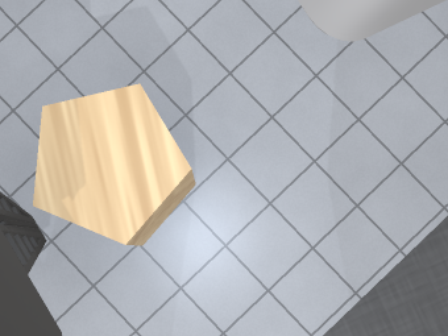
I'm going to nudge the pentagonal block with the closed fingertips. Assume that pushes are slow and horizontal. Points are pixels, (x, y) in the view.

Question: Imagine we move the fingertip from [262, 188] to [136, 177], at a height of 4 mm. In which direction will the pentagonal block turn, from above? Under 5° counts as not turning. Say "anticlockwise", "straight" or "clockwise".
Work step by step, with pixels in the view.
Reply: In the view, it goes mostly left.
The center of mass is at [118, 171]. Projected to the push's height, it's at [125, 177].
The push's line passes through the center of mass.
Pushing left, through the center of mass, slides it with almost no turn.
Answer: straight
